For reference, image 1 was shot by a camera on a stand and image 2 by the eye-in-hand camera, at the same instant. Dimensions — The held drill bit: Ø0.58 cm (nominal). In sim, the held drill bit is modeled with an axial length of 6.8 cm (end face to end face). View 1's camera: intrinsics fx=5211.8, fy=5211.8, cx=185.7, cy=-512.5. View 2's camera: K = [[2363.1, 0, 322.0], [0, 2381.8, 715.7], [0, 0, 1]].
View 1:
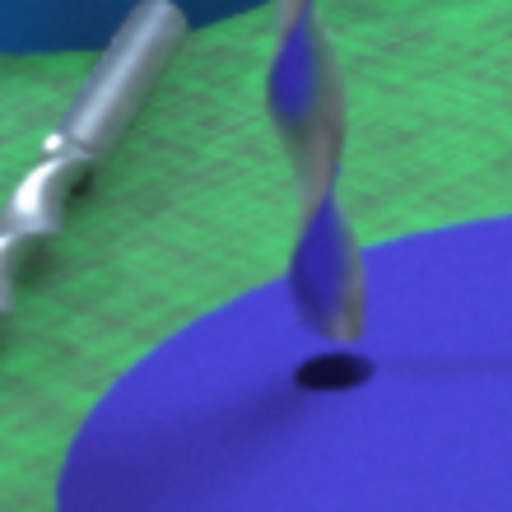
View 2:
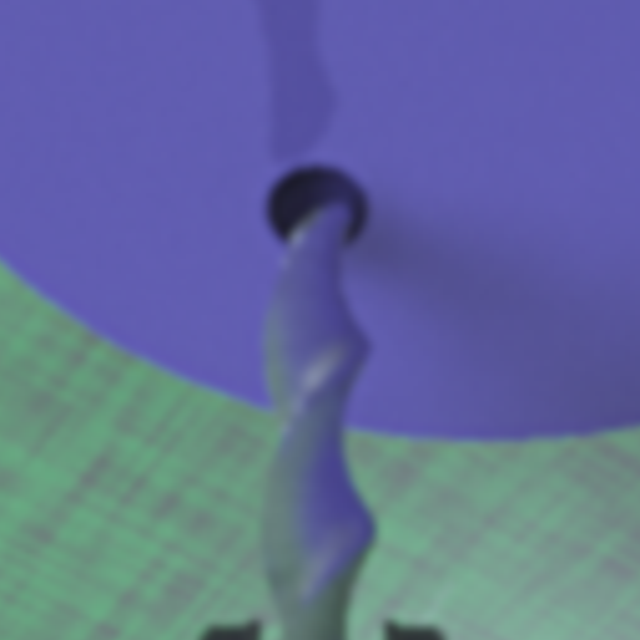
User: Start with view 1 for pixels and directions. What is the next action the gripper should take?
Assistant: It's lined up and straight, so slide it straight in.
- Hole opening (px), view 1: (334, 371)
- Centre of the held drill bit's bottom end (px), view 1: (331, 328)
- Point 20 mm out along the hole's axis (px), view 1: (306, 116)
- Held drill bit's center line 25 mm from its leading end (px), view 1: (295, 7)
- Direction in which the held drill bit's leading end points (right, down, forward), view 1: [0.11, 0.95, 0.31]
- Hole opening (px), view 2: (316, 209)
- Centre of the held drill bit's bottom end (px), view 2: (316, 242)
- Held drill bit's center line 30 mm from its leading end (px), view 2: (320, 612)
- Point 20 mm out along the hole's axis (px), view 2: (316, 432)
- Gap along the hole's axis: 3.4 mm
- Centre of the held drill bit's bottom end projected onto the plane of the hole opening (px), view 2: (316, 208)
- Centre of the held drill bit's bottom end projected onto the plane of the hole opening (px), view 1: (335, 371)
